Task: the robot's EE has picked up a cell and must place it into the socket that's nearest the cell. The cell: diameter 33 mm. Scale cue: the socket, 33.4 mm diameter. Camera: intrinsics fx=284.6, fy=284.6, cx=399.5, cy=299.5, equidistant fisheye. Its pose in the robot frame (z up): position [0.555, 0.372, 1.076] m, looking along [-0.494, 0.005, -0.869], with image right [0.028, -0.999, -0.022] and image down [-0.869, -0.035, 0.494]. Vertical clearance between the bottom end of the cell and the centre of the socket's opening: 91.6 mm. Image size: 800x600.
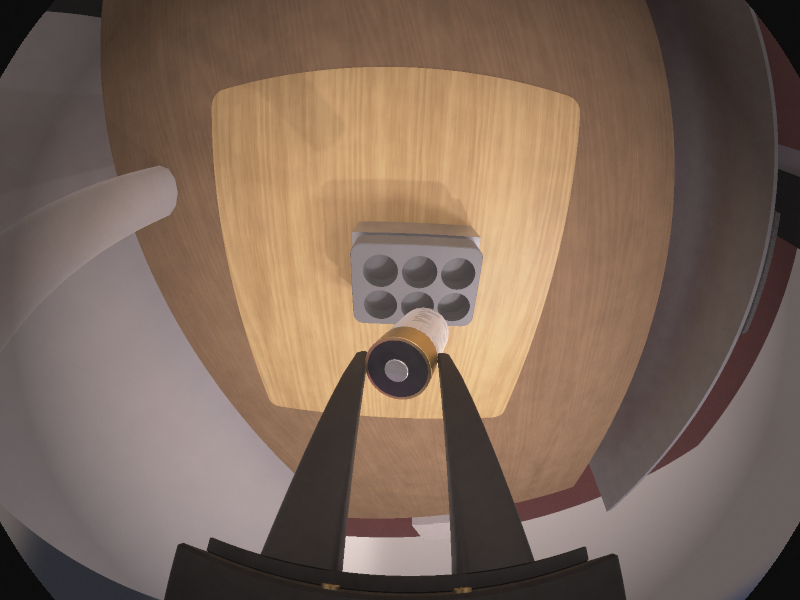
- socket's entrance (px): (419, 272)
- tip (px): (424, 331)
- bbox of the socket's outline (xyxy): [402, 256, 437, 288]
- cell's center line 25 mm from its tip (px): (415, 344)
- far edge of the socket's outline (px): (421, 288)
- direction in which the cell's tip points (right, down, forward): [0.29, -0.19, 0.94]
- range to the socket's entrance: 26.9 cm
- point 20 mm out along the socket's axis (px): (420, 281)
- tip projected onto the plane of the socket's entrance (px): (419, 274)
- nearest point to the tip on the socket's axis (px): (424, 329)

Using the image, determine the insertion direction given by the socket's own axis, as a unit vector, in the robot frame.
[0.00, 0.00, -1.00]

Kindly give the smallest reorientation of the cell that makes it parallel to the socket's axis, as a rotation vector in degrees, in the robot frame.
[16, -17, 0]

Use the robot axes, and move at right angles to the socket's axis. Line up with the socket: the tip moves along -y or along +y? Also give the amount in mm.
-y, 0.3 mm

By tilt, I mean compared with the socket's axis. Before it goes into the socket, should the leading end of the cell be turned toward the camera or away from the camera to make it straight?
toward

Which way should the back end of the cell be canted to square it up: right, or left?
It should be canted right.

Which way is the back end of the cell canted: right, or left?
It's canted left.

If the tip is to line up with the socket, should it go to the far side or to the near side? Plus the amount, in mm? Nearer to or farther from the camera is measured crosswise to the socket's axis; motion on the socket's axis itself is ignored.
near side, 1.9 mm
